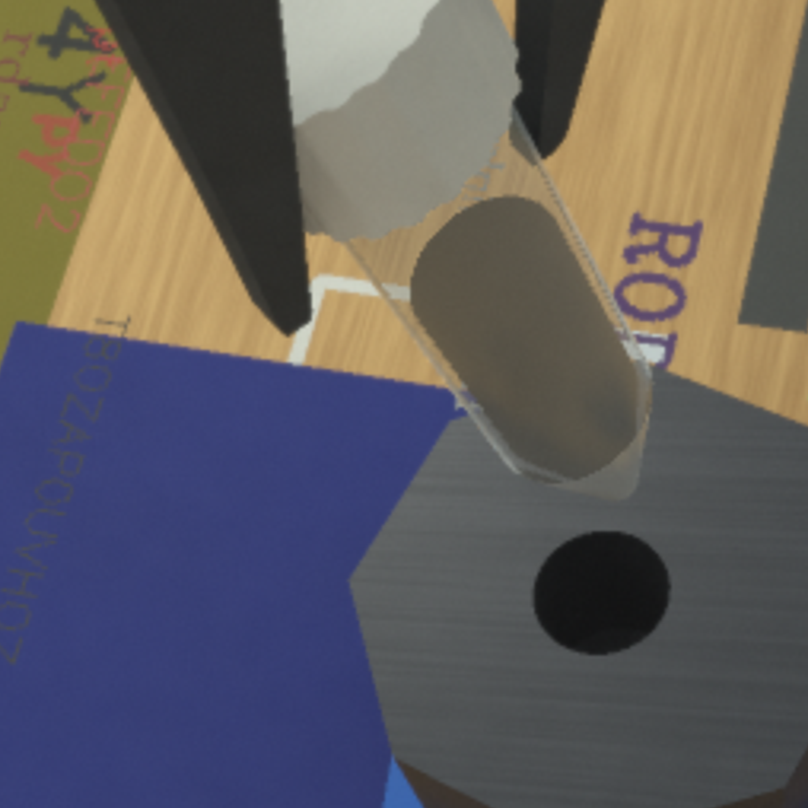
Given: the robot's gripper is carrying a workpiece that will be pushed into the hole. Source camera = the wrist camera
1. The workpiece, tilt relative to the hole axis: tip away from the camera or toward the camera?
Toward
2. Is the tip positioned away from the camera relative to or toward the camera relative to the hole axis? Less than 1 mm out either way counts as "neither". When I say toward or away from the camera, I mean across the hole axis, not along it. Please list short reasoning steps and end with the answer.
Tip at (619, 483), hole at (600, 592)
Gap along the axis ≈ 40.5 mm
Pushed straight in, it lands at (640, 635)
Its miss has a component of 50.0 px toward the camera
Scale that way ≈ 6.3 px/mm
Offset = 50.0 / 6.3 = 7.9 mm
Answer: Toward
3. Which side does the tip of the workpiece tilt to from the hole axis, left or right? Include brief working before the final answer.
Tip at (619, 483)
50 mm back along its center line: (439, 197)
If it were straight, that would be at (574, 170)
The difference has a component of 138.4 px left
At about 11.66 px/mm, that's 138.4 / 11.66 = 11.9 mm
Its tail end leans asin(11.9 / 50) = 14° that way, so its tip points right
Answer: Right
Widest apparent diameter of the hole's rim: 139 px
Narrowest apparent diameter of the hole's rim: 122 px
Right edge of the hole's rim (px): (669, 578)
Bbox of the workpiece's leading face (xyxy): [600, 465, 637, 501]
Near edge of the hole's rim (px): (610, 653)
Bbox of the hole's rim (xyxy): [532, 530, 670, 655]
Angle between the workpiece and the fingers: 25°
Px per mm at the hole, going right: 7.0
